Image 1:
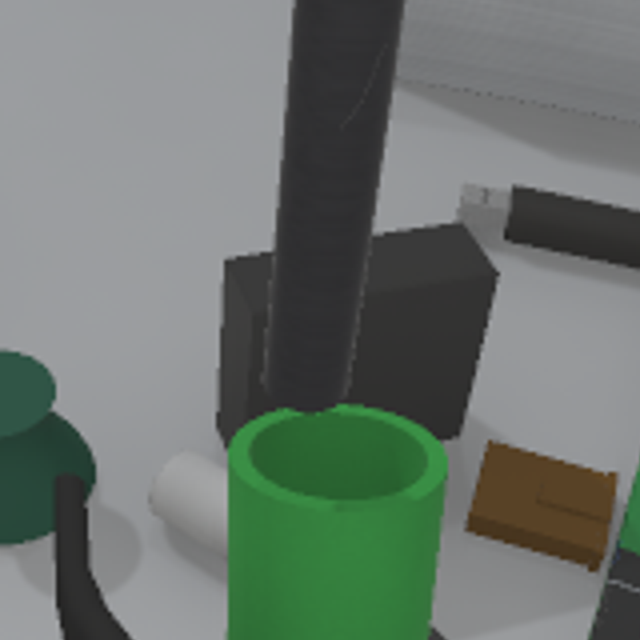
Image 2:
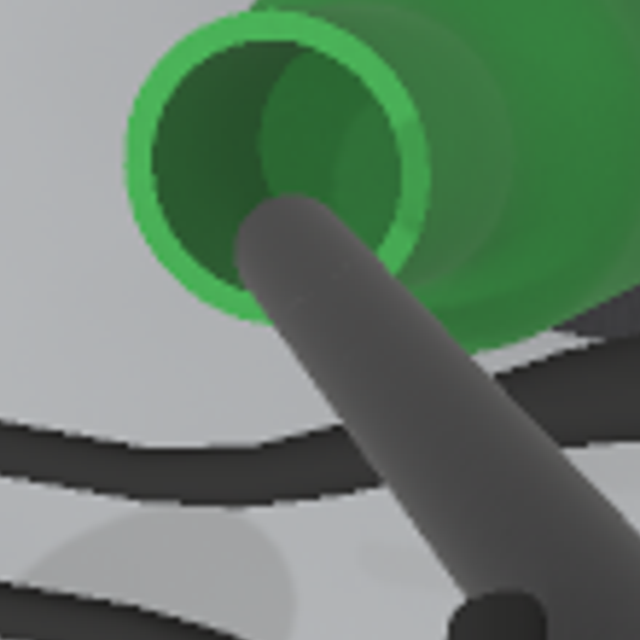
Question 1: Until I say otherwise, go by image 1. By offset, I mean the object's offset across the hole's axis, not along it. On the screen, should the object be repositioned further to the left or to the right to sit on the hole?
It should be repositioned further to the right.
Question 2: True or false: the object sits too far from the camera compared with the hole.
False
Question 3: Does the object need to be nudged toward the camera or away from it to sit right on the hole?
Away from it
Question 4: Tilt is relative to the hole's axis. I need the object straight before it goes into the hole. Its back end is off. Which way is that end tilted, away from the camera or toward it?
Toward the camera.
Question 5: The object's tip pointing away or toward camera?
away
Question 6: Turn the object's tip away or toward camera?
toward
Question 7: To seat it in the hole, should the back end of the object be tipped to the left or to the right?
left
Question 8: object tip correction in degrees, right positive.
3.7
